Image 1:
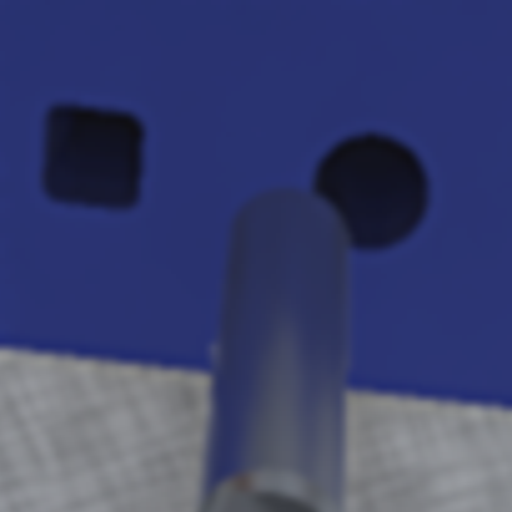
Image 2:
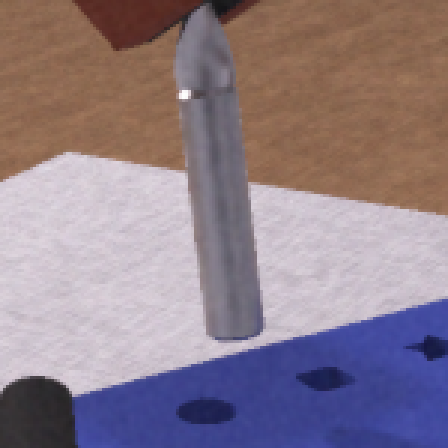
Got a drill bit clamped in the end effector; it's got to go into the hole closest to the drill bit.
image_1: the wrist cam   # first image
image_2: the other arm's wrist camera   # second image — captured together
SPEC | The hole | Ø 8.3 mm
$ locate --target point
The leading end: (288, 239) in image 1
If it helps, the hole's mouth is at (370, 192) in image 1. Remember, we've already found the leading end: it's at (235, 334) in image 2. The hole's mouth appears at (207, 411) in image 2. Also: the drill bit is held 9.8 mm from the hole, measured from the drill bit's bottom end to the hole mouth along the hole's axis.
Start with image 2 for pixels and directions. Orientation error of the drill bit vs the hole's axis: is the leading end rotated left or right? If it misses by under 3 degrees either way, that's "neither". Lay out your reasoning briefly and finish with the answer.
Leading end at (235, 334)
30 mm back along its center line: (210, 119)
If it were straight, that would be at (228, 123)
The difference has a component of 18.1 px left
At about 7.7 px/mm, that's 18.1 / 7.7 = 2.4 mm
Its back end leans asin(2.4 / 30) = 5° that way, so its leading end points right
Answer: right
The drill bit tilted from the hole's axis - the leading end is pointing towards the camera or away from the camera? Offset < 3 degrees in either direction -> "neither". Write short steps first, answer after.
If it were straight, the drill bit would be seen about 67° from end-on
It's seen about 73° from end-on
Its back end leans 73 - 67 = 6° away from the camera, so its leading end points towards the camera
Answer: towards
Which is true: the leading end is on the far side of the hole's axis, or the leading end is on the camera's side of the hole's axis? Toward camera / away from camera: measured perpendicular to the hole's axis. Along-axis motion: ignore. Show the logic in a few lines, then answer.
Image 2: leading end at (235, 334), hole at (207, 411)
Image 1: leading end at (288, 239), hole at (370, 192)
Let g be the gap along the axis, d the offset away from image 2's camera, and s the offset to the right in image 2
s ≈ 4.2 mm
In image 2 it looks 10.3 mm out along the axis: 0.91 g + 0.42 d = 10.3
In image 1 it looks -5.4 mm across the axis (right is positive): -0.62 d - 0.78 s = -5.4
Solving: g = 9.7 mm, d = 3.4 mm
Answer: far side
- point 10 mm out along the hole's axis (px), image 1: (370, 241)
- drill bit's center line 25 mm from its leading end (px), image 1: (275, 444)
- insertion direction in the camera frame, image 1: [0.00, -0.53, 0.85]
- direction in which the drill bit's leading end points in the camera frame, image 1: [-0.01, -0.63, 0.78]
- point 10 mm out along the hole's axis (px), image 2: (204, 344)
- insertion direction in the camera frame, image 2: [0.09, 0.94, 0.33]
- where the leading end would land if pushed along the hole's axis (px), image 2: (238, 400)
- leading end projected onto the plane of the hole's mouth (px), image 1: (293, 192)
